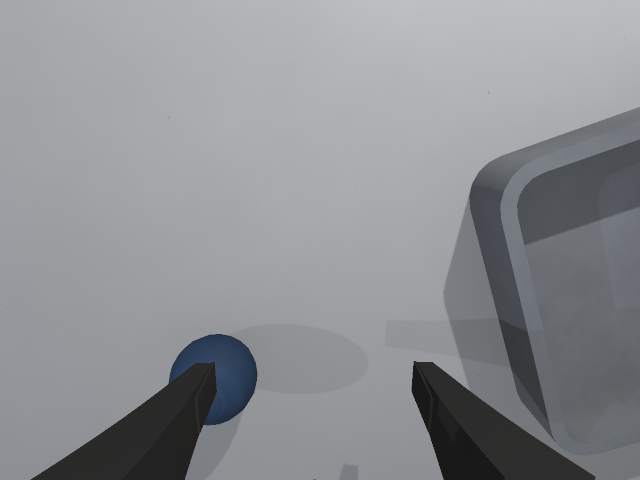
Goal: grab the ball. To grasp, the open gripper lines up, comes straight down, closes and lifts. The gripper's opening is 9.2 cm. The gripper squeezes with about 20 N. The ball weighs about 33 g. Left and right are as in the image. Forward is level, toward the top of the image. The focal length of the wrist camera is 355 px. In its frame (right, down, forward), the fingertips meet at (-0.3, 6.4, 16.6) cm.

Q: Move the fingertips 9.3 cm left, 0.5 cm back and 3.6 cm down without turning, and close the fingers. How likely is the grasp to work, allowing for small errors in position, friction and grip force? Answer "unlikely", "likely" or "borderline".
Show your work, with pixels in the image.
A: Open fingertips: (68, 348) and (232, 347)
Their height above the table: 1.8 cm
Way in: a finger hits the ball at (222, 388).
Answer: unlikely
